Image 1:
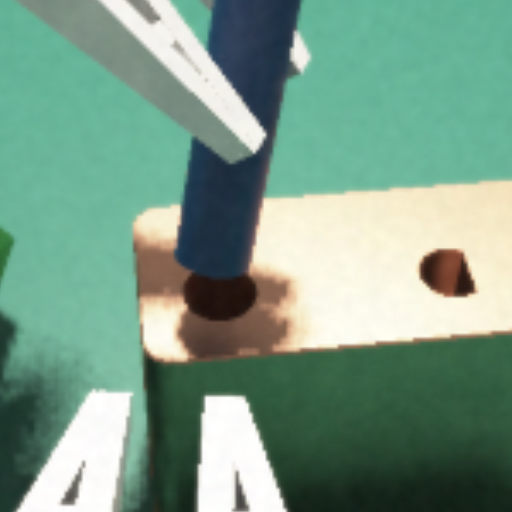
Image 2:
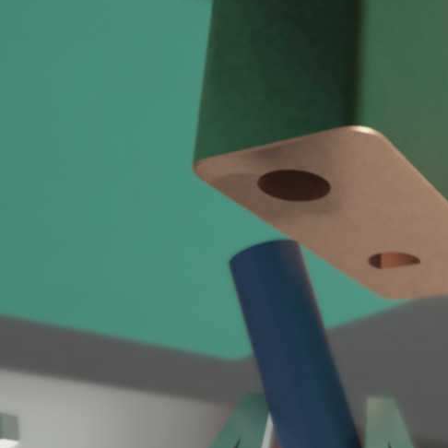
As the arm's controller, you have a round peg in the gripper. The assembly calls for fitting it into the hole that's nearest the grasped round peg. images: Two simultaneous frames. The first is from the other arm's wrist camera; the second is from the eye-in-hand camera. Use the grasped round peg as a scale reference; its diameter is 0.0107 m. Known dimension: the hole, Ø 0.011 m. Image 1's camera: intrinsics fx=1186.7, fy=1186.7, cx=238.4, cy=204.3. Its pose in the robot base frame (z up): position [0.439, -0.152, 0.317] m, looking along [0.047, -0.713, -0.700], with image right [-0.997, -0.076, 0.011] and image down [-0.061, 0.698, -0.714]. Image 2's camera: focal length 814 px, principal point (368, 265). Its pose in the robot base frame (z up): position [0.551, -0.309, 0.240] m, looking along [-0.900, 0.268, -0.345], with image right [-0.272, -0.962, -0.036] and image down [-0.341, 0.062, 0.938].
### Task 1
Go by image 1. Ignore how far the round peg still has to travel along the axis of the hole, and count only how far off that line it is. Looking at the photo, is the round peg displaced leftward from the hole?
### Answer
Yes
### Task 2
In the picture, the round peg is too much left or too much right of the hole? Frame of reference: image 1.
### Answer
Too much left
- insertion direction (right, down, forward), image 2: [0.04, -0.94, 0.34]
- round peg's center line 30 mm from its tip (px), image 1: (248, 51)
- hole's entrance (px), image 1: (219, 292)
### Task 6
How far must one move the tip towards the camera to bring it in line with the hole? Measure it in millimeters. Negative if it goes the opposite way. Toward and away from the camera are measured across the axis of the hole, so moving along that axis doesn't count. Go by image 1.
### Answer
-3.5
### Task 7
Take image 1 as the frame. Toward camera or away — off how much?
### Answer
3.5 mm toward the camera.
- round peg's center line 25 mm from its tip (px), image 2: (313, 421)
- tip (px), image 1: (212, 257)
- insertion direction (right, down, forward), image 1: [-0.01, 0.71, 0.70]
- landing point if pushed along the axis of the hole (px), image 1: (213, 310)
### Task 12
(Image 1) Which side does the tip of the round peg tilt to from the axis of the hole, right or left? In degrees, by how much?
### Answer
left, 9°
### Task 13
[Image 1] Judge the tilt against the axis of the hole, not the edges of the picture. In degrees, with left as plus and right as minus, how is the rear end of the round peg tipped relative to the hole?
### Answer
-9°
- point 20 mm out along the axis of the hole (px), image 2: (284, 314)
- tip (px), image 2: (264, 255)
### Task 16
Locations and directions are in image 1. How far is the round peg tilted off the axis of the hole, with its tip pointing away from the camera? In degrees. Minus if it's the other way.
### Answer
-18
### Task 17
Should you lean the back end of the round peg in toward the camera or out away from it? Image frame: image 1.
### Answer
toward
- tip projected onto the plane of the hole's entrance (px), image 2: (270, 186)
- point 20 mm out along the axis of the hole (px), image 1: (219, 193)
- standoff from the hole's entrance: 11.0 mm
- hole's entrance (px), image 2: (294, 186)
